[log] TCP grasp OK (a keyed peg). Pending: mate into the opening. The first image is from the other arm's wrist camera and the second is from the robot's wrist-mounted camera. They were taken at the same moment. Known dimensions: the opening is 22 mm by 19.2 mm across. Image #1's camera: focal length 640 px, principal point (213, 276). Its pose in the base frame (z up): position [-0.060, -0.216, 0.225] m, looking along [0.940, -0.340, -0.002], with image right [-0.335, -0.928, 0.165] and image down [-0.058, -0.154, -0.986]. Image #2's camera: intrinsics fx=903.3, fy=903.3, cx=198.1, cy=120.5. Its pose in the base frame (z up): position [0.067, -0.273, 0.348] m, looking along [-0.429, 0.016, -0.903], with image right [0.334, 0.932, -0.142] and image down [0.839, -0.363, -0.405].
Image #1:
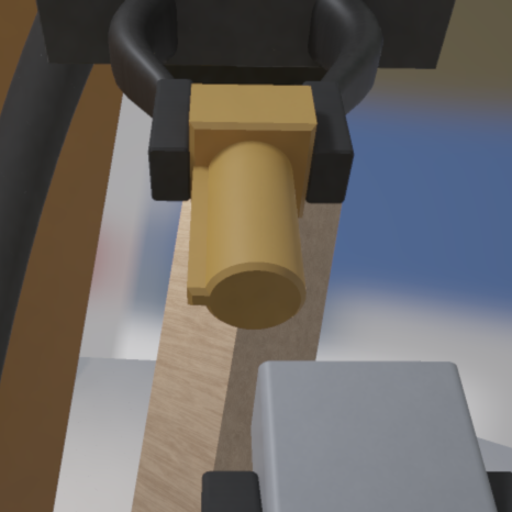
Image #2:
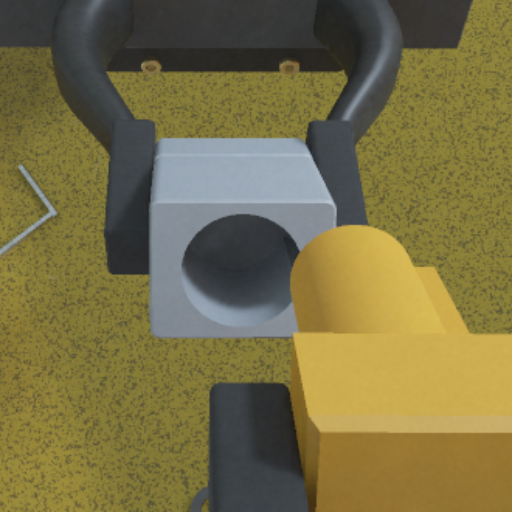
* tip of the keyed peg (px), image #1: (254, 301)
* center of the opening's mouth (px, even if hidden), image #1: (345, 398)
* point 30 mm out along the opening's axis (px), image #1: (324, 254)
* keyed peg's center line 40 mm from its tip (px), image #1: (248, 155)
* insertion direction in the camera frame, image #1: [0.00, 0.78, -0.62]
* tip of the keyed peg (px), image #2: (350, 277)
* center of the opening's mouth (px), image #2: (242, 271)
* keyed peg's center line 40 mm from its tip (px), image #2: (416, 473)
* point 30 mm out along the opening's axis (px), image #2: (257, 369)
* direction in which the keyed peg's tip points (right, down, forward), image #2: [0.00, -0.32, 0.95]
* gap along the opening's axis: 14.9 mm
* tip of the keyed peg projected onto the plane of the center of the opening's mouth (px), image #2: (333, 238)
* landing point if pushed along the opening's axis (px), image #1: (259, 380)
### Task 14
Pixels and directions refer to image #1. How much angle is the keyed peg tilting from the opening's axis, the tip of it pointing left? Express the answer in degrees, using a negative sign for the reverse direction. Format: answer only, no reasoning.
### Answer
0
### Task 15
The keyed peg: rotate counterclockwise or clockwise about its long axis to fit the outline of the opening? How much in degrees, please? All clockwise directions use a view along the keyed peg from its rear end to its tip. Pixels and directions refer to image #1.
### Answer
0°
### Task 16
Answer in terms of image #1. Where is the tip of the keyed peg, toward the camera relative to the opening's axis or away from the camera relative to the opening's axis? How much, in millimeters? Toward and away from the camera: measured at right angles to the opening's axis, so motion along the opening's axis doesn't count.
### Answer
toward, 7.9 mm
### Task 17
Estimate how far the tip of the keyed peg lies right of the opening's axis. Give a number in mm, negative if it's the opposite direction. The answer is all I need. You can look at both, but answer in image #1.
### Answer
-13.0
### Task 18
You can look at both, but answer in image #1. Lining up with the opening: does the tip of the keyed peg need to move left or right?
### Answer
right
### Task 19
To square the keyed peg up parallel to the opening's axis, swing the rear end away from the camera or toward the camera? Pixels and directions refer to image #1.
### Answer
toward
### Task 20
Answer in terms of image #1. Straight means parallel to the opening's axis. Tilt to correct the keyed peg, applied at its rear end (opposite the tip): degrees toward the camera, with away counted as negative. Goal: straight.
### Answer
4°
